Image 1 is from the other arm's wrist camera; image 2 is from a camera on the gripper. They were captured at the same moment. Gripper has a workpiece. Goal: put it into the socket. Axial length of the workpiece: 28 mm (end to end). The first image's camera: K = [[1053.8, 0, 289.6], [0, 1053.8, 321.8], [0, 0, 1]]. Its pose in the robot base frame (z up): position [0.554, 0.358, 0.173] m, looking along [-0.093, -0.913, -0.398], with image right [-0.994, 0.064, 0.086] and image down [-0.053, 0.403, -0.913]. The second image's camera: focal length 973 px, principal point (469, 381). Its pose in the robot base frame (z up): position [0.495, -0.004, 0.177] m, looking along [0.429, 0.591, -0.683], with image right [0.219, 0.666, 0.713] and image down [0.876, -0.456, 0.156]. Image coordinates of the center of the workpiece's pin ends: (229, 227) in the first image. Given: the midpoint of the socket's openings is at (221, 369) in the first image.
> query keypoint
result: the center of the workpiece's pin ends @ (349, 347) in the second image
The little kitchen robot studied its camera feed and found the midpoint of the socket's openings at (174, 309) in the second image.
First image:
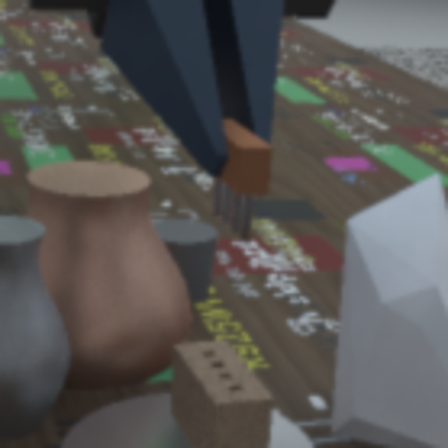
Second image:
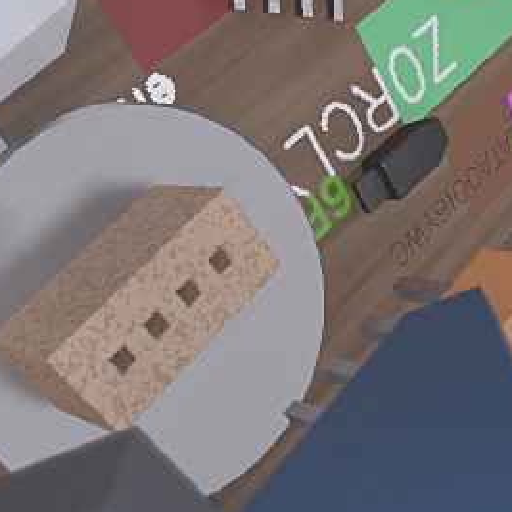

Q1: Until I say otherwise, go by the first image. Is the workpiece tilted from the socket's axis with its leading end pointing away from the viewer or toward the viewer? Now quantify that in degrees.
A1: 0°
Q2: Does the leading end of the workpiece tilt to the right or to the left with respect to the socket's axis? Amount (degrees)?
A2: 0°
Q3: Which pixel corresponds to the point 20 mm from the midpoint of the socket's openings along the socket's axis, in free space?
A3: (225, 310)
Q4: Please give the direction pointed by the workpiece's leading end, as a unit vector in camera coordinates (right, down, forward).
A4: [-0.09, 0.91, 0.39]
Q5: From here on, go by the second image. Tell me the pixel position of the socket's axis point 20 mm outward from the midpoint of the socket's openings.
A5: (240, 322)
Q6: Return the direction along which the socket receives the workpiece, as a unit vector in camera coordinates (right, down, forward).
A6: [-0.71, -0.16, 0.68]
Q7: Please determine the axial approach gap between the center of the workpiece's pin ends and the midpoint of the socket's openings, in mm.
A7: 46
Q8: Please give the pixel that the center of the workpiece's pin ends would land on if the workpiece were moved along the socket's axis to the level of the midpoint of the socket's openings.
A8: (176, 311)
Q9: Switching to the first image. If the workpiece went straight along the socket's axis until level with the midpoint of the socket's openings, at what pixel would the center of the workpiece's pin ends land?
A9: (220, 369)
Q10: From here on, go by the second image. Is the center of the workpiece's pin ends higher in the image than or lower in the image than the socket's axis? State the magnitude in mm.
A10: 0 mm
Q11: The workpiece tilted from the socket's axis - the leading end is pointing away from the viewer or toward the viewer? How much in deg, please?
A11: 0°
